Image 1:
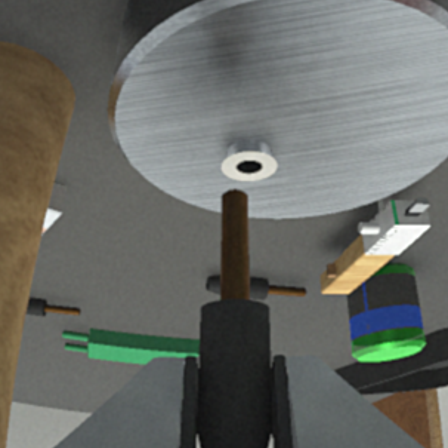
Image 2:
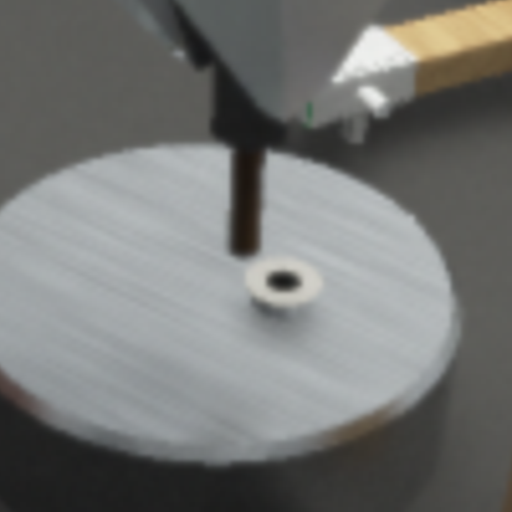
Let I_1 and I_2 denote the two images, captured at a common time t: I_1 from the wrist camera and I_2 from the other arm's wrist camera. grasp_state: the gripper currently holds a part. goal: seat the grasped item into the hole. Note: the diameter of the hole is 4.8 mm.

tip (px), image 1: (234, 193)
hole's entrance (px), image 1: (249, 166)
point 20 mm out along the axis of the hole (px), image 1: (252, 274)
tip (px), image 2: (243, 252)
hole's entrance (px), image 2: (283, 281)
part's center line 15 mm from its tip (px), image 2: (248, 151)
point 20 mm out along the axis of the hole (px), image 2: (293, 152)
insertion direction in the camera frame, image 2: [-0.05, 0.72, 0.69]
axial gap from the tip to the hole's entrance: 10.9 mm
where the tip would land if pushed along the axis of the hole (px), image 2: (239, 322)
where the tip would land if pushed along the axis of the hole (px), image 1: (233, 133)

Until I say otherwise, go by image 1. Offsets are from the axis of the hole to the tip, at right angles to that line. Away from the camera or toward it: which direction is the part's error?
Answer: Toward the camera.

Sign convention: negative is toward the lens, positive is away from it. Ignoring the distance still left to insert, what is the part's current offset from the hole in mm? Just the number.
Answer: -10.2

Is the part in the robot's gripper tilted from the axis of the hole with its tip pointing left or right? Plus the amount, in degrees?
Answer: 0.2° right

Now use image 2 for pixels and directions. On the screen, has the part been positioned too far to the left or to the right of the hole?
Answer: It has been positioned too far to the left.

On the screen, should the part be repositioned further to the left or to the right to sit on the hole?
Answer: It should be repositioned further to the right.

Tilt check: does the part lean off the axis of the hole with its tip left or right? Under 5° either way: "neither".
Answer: neither
